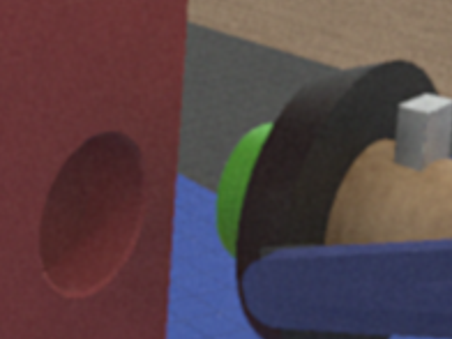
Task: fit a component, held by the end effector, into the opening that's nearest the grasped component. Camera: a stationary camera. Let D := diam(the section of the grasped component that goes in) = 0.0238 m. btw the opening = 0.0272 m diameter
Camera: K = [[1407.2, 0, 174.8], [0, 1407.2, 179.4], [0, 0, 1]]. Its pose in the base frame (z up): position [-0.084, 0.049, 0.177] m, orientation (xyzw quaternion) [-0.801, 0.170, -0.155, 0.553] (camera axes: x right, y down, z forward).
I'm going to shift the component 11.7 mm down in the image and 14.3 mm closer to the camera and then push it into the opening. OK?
Yes. It's already straight, so go ahead.
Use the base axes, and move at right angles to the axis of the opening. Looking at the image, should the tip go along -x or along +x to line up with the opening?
-x
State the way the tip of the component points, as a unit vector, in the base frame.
[-0.44, 0.90, -0.02]
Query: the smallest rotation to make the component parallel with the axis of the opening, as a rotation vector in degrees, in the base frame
[1, 1, 1]
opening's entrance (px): (96, 215)
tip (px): (254, 191)
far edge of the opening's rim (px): (139, 227)
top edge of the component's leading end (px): (274, 127)
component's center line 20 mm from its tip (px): (358, 221)
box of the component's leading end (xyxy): [215, 125, 291, 256]
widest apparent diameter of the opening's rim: 164 px
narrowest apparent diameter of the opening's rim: 94 px
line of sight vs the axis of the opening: 54.9 degrees
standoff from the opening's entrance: 19.3 mm
